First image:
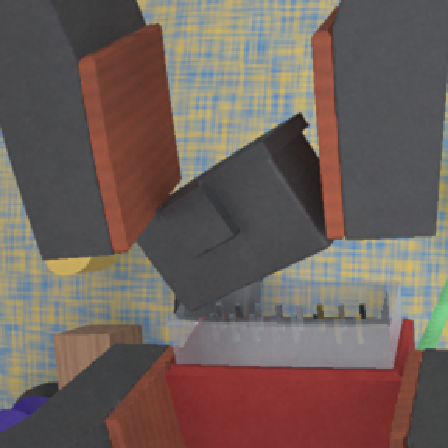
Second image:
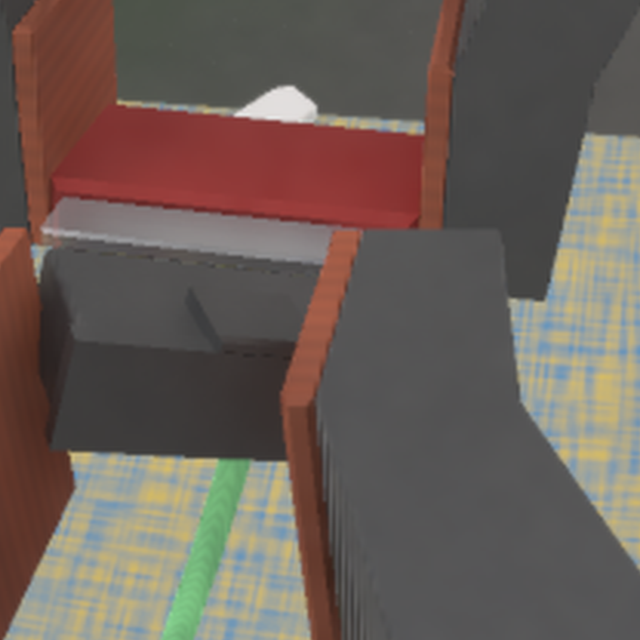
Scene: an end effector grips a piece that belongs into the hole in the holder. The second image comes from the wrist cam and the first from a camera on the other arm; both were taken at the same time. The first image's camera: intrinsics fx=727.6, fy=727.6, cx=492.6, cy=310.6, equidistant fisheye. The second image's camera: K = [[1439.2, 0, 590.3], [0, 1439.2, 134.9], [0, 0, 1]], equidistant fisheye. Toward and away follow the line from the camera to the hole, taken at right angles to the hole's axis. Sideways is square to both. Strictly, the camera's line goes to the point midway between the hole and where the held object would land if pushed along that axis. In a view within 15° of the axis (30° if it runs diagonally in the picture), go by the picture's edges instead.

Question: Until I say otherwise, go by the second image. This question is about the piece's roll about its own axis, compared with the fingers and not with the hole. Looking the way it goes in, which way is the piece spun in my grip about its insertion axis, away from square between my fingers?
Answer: Clockwise
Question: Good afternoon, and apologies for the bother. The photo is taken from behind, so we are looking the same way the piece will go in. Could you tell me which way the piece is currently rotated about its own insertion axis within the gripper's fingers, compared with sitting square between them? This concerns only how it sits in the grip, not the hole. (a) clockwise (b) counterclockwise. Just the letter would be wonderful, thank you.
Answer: a
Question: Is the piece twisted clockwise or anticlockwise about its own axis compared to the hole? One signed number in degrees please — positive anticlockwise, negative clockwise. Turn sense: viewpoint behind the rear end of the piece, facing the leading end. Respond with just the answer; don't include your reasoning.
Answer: -16
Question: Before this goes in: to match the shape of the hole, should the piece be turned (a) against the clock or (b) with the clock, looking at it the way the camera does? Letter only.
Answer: a
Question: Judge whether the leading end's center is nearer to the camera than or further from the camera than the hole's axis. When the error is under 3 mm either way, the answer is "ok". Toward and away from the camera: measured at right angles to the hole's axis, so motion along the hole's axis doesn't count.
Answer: nearer
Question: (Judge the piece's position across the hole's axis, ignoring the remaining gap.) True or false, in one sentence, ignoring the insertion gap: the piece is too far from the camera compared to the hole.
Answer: False, it is not too far from the camera.
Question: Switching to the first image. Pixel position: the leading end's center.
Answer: (266, 266)
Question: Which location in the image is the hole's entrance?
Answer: (284, 300)
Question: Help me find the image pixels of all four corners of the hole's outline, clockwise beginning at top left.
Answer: (202, 284), (388, 284), (379, 319), (179, 317)
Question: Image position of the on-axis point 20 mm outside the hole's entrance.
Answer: (266, 160)
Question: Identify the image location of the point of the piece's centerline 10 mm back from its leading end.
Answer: (221, 202)
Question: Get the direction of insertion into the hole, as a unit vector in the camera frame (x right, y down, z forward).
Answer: [-0.01, 0.86, 0.51]
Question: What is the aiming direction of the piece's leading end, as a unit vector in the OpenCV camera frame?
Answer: [0.48, 0.77, 0.41]
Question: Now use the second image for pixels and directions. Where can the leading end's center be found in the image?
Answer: (195, 310)
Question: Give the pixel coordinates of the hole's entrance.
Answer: (212, 312)
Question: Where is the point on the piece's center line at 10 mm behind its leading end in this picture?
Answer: (233, 378)
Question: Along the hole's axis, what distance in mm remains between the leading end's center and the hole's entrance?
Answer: 7 mm
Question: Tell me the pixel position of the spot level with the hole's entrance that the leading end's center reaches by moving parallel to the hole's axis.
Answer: (215, 268)
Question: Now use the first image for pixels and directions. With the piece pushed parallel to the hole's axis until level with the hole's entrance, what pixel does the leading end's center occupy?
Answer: (274, 316)
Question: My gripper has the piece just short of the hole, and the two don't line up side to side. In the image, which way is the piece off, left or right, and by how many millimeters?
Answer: Left, 2 mm
